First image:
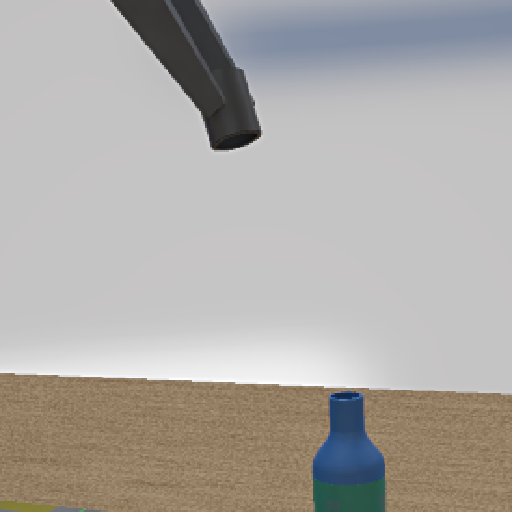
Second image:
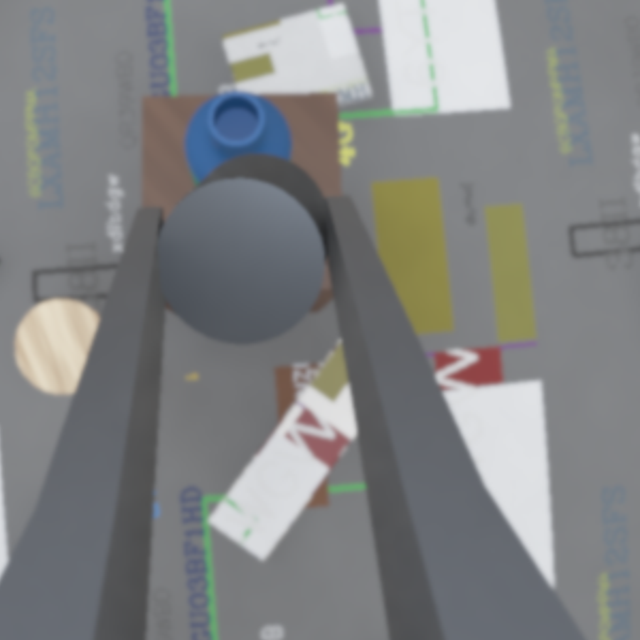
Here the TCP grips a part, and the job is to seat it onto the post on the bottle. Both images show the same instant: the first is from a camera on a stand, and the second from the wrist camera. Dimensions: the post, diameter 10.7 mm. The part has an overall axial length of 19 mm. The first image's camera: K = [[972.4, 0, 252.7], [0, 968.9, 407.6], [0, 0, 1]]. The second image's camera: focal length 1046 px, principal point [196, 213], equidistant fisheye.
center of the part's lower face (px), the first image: [236, 141]
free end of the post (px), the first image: [345, 395]
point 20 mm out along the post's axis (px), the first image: [343, 329]
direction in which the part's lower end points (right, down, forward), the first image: [0.28, 0.96, -0.02]
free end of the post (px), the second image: [236, 118]
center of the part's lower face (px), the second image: [258, 223]
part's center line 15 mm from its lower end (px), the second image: [244, 252]
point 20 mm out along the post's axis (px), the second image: [233, 90]
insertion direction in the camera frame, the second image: [0.06, 0.15, 0.99]
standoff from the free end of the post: 76.1 mm
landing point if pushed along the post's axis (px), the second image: [257, 282]
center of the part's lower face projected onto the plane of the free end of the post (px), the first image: [251, 392]
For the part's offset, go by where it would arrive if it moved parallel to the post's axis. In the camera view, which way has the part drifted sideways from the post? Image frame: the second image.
To the right
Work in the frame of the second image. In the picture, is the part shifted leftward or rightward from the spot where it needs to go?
It's shifted rightward.
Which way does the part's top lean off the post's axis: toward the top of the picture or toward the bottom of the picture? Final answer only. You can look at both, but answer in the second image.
down
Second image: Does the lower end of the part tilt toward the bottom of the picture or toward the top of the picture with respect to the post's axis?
up
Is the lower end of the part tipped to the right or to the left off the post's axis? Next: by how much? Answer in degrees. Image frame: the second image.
right, 6°
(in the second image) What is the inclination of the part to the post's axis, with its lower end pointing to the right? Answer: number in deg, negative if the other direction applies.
6
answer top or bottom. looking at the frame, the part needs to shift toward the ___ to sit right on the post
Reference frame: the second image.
top
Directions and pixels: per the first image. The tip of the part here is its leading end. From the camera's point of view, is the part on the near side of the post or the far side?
The far side.
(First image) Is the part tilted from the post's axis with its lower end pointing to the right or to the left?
right
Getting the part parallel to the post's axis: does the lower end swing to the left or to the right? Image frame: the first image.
left
